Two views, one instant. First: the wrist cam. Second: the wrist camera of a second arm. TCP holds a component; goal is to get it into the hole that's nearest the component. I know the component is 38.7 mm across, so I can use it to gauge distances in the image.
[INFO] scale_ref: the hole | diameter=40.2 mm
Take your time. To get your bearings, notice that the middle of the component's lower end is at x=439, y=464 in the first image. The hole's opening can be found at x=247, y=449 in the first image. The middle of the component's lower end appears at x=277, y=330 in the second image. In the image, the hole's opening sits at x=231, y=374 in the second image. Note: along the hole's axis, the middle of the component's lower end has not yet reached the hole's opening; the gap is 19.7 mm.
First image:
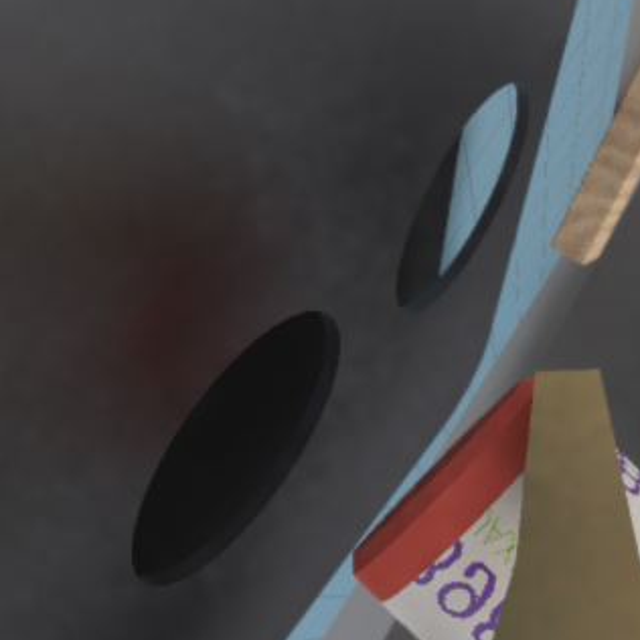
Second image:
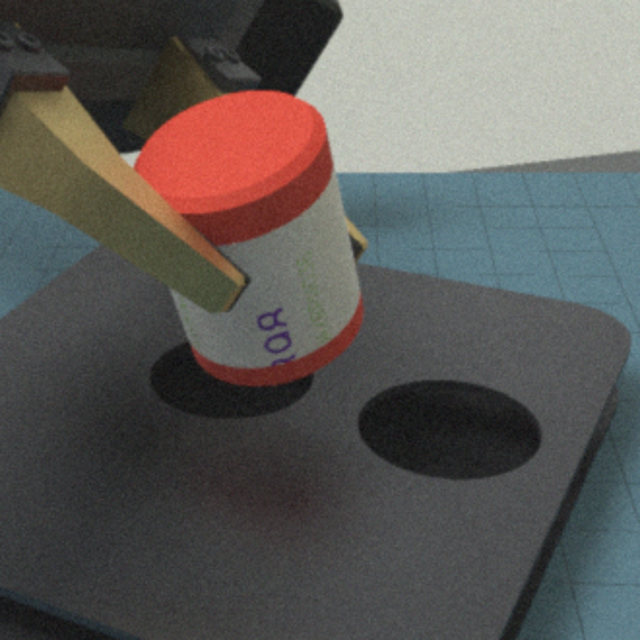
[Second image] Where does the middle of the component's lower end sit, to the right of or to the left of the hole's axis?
Right
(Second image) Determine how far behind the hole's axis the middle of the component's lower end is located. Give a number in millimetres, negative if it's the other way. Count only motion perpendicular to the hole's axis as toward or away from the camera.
-14.2
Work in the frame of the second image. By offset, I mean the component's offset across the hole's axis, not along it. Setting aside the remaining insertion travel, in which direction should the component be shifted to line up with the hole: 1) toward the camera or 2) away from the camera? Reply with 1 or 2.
2
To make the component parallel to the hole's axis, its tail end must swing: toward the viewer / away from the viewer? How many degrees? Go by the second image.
11.8° away
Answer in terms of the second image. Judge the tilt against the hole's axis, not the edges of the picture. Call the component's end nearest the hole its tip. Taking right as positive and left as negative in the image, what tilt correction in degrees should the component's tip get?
-13.1°
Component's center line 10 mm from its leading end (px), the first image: x=489, y=513
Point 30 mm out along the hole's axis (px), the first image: x=448, y=571
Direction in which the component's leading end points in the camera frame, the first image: [-0.71, -0.70, -0.07]
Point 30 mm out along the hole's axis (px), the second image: x=229, y=261
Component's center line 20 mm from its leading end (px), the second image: x=257, y=259
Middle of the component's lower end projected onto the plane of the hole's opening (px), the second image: x=276, y=405
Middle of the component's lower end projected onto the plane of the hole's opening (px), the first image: x=323, y=395
